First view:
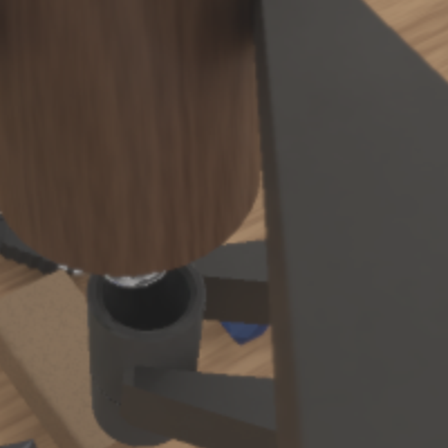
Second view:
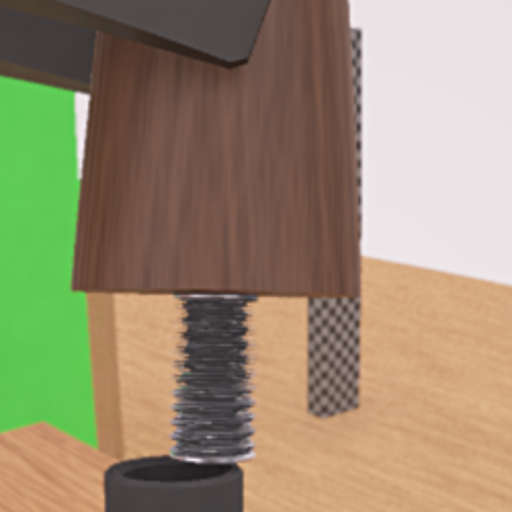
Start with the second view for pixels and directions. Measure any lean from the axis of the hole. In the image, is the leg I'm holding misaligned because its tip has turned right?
No
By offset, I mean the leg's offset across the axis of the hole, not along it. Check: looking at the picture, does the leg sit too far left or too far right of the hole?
Too far right
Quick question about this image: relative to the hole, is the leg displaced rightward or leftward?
It's displaced rightward.
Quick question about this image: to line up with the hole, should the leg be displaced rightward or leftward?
It should be displaced leftward.
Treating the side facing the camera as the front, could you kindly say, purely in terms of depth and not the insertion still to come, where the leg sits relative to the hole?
Behind it
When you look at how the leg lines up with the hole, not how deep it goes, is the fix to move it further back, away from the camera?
No
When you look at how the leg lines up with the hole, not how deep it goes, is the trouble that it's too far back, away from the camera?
Yes
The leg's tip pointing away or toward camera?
toward
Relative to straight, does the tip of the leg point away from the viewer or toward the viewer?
toward
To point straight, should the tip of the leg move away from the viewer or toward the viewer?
away
